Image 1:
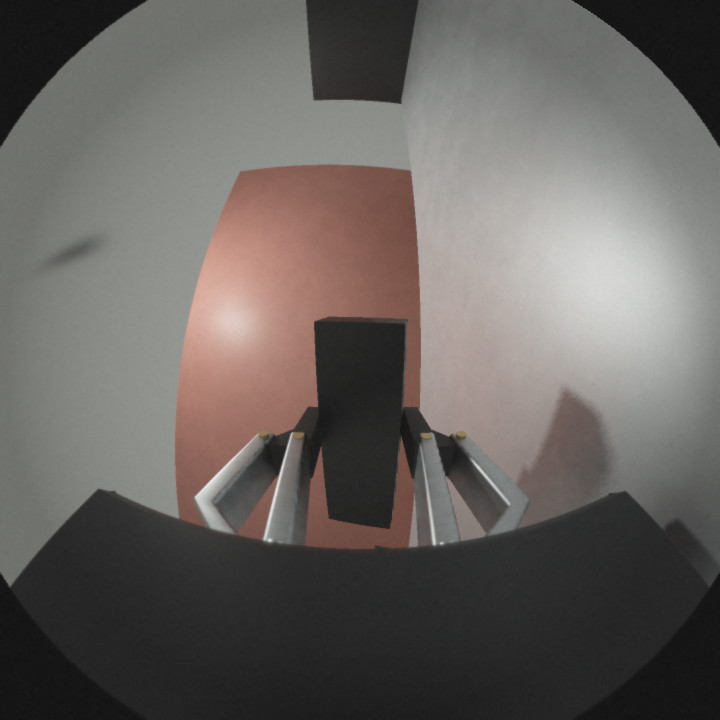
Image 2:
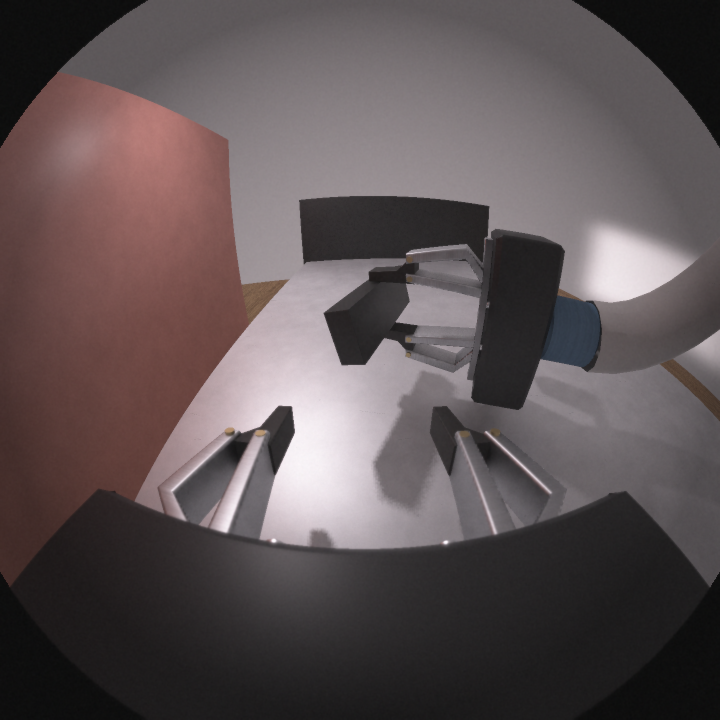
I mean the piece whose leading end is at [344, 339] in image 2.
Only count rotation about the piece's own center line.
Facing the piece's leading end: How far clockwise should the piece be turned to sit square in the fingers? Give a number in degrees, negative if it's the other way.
+12
